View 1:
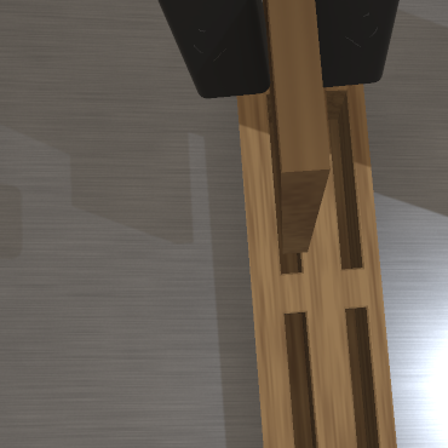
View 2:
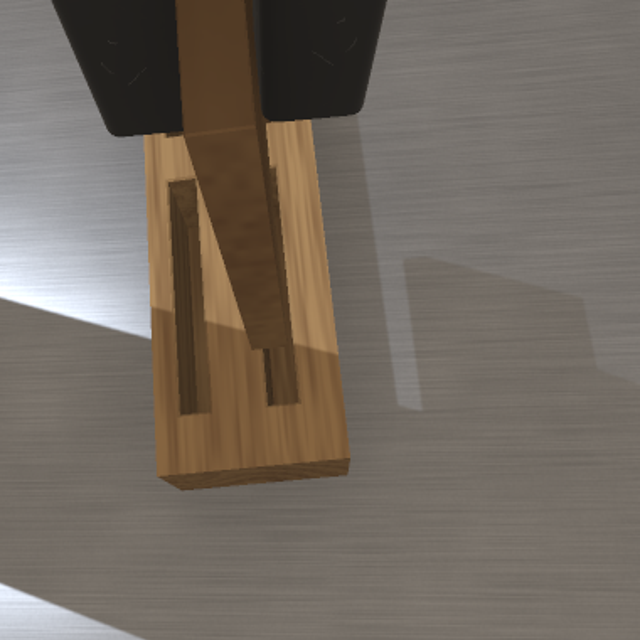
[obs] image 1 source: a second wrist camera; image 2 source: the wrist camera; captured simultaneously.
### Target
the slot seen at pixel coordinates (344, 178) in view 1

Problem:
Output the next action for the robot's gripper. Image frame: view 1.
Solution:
Move the gripped tile 20 mm to the right and 6 mm further from the camera. Then push it straight in.
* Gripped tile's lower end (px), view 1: (285, 136)
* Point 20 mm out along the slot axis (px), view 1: (354, 157)
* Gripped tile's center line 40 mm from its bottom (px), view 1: (285, 36)
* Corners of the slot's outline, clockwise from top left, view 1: (326, 90), (346, 89), (363, 267), (341, 269)
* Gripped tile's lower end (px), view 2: (255, 191)
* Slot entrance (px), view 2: (187, 289)
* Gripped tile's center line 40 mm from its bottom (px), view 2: (225, 14)
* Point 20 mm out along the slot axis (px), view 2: (167, 250)
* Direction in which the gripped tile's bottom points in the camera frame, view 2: [0.10, 0.23, 0.97]
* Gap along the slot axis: 38 mm
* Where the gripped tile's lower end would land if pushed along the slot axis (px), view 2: (273, 281)
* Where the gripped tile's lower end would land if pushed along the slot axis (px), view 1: (283, 180)
